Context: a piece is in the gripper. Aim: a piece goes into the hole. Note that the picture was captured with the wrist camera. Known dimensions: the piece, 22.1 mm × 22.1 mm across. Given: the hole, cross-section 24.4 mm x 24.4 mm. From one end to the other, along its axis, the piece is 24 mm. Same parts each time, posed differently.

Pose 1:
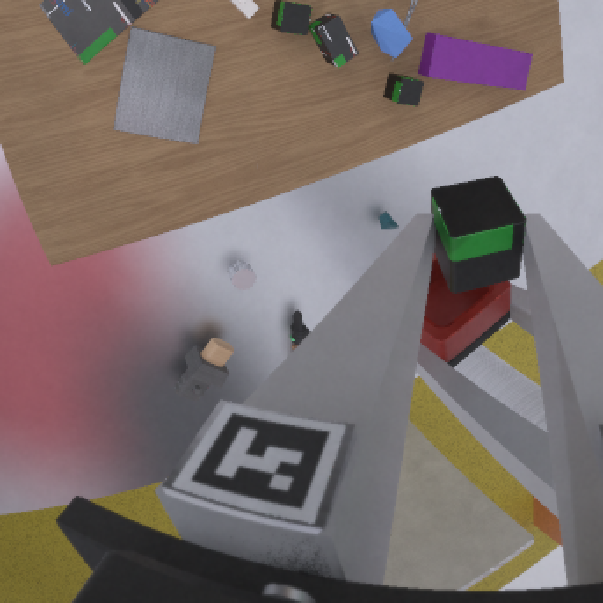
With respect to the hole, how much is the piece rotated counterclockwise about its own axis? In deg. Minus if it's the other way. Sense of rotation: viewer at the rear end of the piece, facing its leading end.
-27

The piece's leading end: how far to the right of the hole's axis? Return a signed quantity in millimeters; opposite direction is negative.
11.1

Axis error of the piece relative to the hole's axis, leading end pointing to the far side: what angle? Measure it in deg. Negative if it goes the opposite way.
-2
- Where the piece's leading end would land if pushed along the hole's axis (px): (476, 300)

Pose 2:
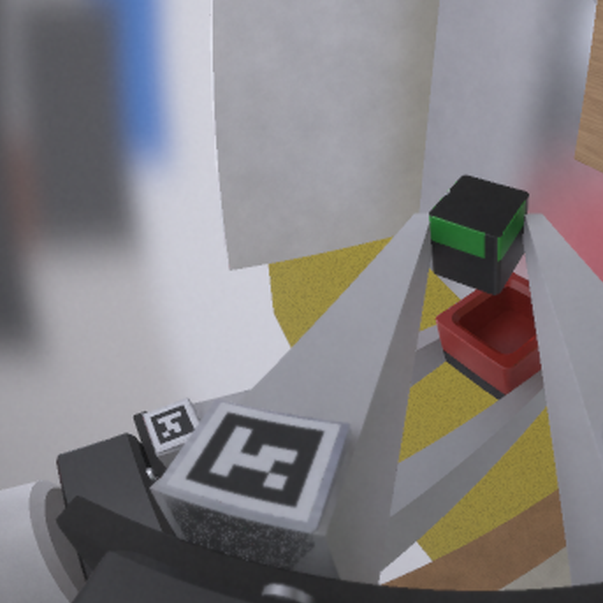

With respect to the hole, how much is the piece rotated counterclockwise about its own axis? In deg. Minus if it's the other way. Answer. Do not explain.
21

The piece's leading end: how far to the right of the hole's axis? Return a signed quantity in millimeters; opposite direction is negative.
-6.1

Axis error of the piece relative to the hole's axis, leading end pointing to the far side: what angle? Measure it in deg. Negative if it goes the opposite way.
7
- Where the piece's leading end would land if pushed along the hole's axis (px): (487, 309)

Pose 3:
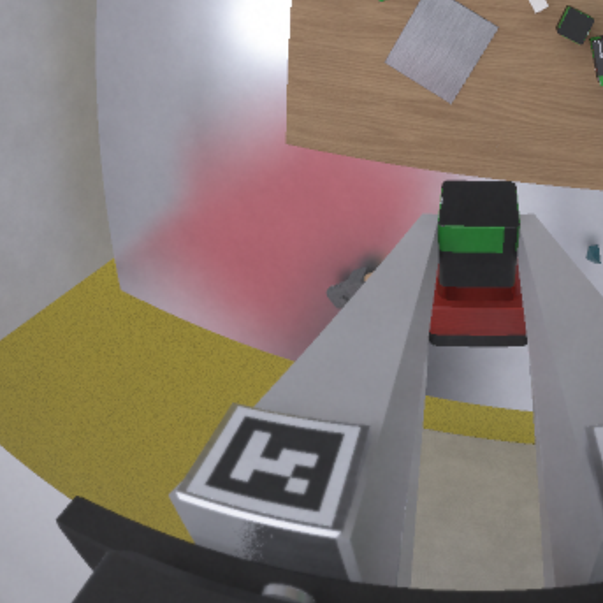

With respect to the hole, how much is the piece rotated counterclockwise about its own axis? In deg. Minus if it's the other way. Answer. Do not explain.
0

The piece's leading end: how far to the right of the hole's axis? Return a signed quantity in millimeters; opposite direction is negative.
-1.0

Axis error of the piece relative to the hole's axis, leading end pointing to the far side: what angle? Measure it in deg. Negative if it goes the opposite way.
-1
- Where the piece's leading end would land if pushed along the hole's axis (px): (476, 297)

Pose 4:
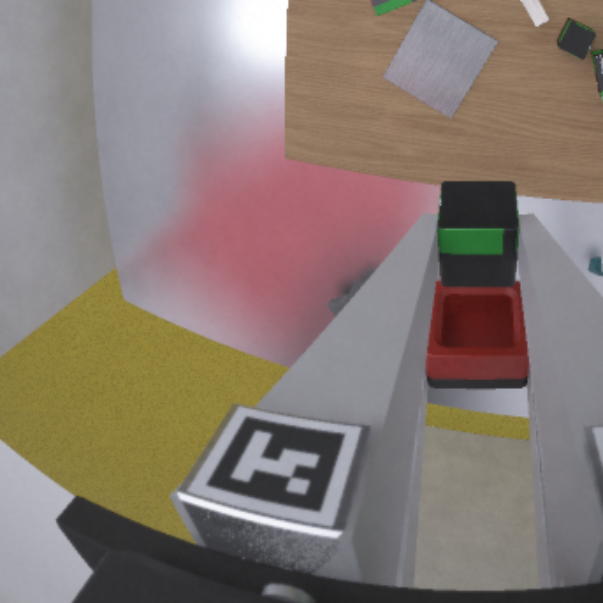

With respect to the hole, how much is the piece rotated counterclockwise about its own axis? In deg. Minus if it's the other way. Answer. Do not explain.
0

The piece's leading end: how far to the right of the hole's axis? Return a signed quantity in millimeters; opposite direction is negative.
0.0

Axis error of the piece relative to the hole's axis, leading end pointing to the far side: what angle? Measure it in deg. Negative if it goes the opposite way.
0
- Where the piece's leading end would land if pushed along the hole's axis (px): (477, 316)

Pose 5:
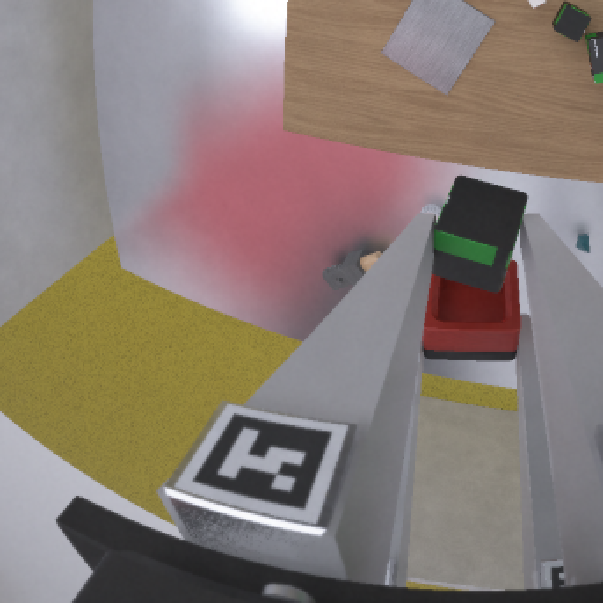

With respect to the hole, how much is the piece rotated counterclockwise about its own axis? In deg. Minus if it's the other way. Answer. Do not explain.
-15

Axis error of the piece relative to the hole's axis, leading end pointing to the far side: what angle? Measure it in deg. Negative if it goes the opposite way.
9
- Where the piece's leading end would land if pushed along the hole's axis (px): (471, 312)
